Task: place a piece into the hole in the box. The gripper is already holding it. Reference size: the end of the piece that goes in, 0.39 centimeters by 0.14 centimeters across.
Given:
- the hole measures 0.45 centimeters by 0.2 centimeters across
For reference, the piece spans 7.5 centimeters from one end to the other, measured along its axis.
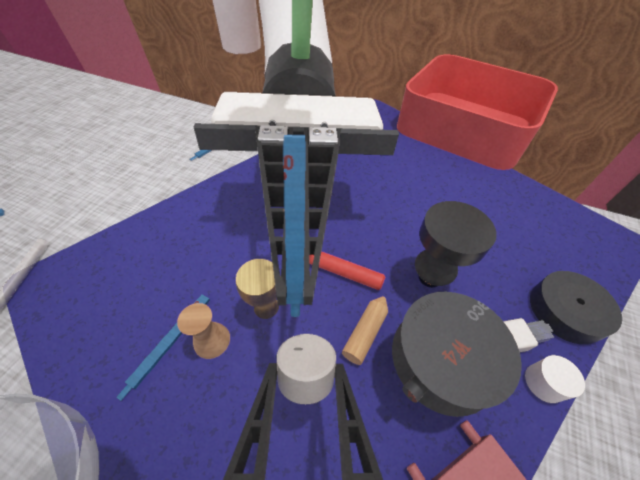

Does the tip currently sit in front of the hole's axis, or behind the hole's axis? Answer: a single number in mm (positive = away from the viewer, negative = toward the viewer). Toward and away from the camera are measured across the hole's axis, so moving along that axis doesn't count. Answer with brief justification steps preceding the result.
Tip at [295, 315], hole at [298, 349]
Gap along the axis ≈ 18.8 mm
Pushed straight in, it lands at [295, 347]
Its miss has a component of 2.0 px away from the viewer
Scale that way ≈ 1.68 px/mm
Offset = 2.0 / 1.68 = 1.2 mm
=> +1.2

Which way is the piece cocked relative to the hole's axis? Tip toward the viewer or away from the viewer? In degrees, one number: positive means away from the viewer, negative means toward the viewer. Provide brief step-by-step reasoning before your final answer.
Tip at [295, 315]
50 mm back along its center line: [294, 210]
If it were straight, that would be at [295, 207]
The difference has a component of 2.4 px toward the viewer
At about 1.03 px/mm, that's 2.4 / 1.03 = 2.3 mm
Its rear end leans asin(2.3 / 50) = 3° that way, so its tip points away from the viewer
=> +3

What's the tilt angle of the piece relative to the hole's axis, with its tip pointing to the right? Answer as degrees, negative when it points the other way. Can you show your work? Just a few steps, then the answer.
Tip at [295, 315]
50 mm back along its center line: [294, 210]
If it were straight, that would be at [295, 207]
The difference has a component of 0.4 px to the left
At about 2.82 px/mm, that's 0.4 / 2.82 = 0.1 mm
Its rear end leans asin(0.1 / 50) = 0° that way
=> 0

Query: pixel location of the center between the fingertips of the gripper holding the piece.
[294, 300]

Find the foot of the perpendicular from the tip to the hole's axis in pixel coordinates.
[298, 317]
